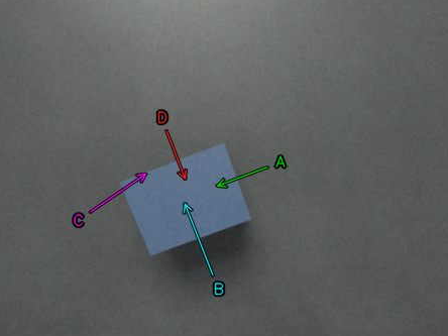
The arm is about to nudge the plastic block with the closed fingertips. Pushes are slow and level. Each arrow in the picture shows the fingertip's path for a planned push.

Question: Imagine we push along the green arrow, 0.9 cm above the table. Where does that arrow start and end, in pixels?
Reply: From (267, 167) to (217, 185)

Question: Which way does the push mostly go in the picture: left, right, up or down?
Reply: left

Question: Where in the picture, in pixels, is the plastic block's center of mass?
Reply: (190, 197)

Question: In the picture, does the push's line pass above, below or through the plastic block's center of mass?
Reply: Through it

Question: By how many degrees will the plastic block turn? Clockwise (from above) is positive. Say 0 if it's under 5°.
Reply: 0
